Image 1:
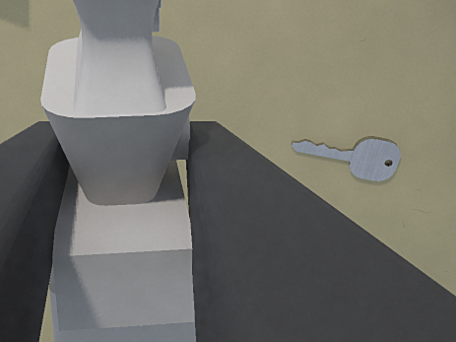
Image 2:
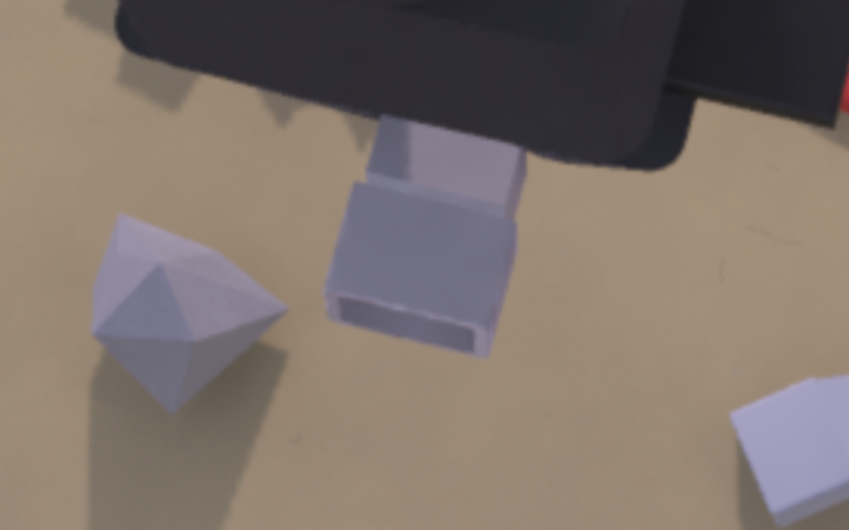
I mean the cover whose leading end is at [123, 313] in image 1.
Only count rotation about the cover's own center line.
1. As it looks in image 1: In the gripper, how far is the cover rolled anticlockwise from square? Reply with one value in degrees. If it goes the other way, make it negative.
5
